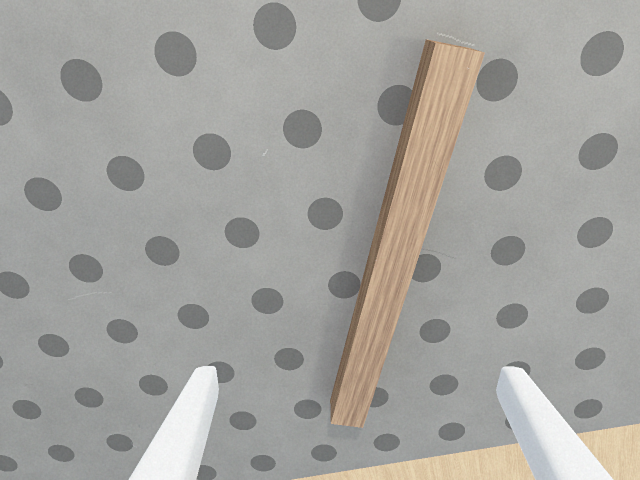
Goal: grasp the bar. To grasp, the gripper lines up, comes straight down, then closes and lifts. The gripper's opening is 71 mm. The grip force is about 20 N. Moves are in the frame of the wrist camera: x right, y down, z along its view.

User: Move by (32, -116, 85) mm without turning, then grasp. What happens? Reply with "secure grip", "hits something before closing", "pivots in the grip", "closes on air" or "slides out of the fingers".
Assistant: secure grip
